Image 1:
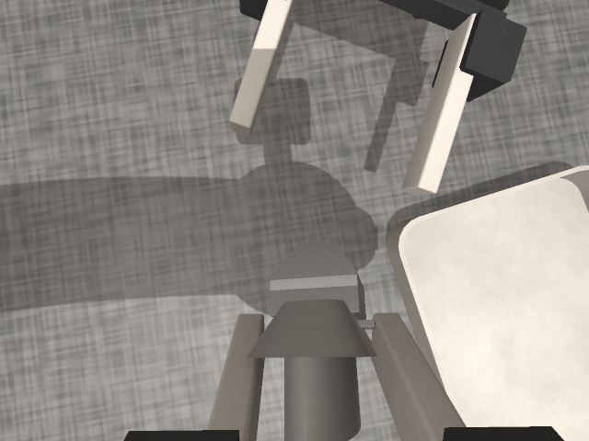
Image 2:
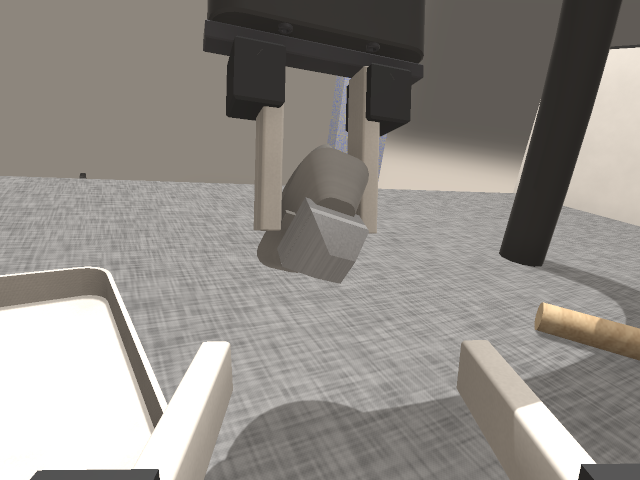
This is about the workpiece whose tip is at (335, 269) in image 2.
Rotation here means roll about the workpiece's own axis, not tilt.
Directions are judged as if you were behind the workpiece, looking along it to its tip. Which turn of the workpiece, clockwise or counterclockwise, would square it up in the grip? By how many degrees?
Clockwise, 16°
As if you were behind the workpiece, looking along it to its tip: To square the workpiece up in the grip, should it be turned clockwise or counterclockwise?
Clockwise
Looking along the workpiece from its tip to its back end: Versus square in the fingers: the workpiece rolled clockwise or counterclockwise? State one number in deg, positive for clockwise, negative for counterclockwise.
16
